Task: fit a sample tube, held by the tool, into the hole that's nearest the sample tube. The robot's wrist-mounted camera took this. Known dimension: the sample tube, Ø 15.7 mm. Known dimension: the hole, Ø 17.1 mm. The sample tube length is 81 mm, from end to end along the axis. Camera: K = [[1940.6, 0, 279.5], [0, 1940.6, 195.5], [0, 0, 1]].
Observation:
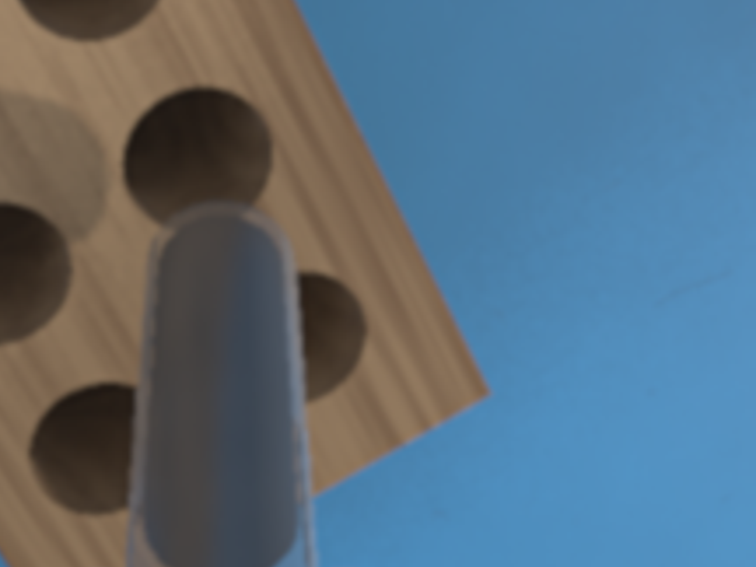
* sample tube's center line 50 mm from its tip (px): [221, 554]
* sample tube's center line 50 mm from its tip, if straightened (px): [357, 486]
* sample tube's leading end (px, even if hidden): [220, 262]
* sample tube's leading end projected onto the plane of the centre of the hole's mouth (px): [197, 224]
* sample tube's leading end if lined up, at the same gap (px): [221, 195]
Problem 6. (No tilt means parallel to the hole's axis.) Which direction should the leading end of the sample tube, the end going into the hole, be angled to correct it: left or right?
left
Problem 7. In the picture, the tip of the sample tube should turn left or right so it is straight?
left
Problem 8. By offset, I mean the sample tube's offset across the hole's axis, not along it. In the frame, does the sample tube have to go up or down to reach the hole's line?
It has to go up in the frame.
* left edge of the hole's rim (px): [121, 167]
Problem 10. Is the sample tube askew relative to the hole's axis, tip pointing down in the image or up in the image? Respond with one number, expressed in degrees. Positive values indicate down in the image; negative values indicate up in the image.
-6
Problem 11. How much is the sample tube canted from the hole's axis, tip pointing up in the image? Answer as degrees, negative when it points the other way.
6
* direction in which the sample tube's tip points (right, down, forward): [-0.03, -0.45, 0.89]
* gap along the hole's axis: 11.4 mm
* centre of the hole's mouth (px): [198, 160]
